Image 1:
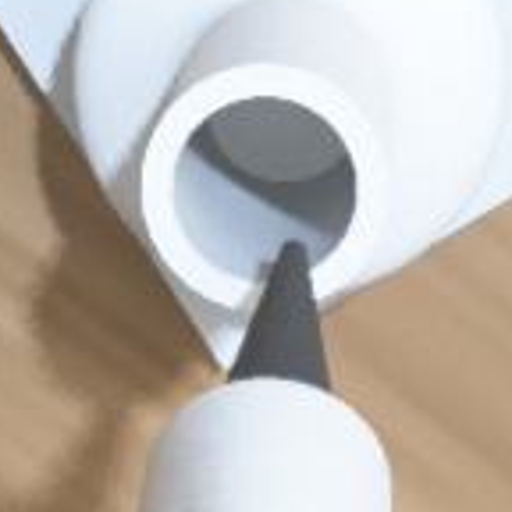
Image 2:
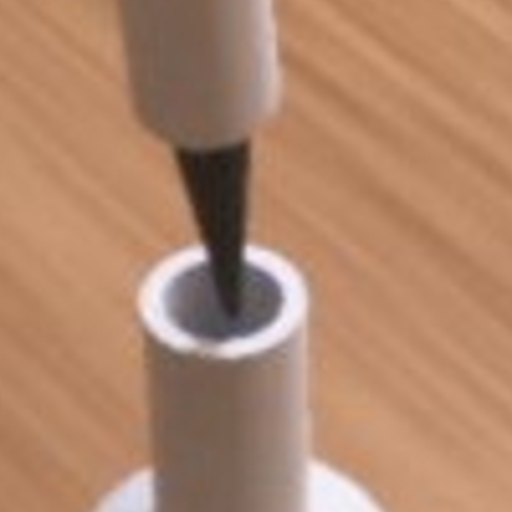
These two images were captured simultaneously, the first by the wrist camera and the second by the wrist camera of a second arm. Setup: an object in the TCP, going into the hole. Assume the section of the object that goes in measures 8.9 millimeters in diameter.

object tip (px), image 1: (293, 251)
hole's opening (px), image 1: (264, 190)
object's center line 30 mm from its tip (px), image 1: (269, 467)
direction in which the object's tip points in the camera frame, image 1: [0.09, -0.57, 0.82]
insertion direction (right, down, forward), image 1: [0.09, -0.42, 0.90]
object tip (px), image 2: (232, 311)
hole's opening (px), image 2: (223, 299)
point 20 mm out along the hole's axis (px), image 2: (216, 146)
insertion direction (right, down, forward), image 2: [0.03, 0.81, 0.58]
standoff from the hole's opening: 0.0020 m
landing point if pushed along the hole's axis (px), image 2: (233, 326)
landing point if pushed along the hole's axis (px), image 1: (294, 244)
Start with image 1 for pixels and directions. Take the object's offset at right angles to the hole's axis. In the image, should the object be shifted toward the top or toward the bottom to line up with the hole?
Toward the top
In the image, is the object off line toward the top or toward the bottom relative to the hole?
Toward the bottom
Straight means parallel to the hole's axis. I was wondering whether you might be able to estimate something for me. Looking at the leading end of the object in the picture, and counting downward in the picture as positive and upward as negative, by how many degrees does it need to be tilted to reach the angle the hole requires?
+10°
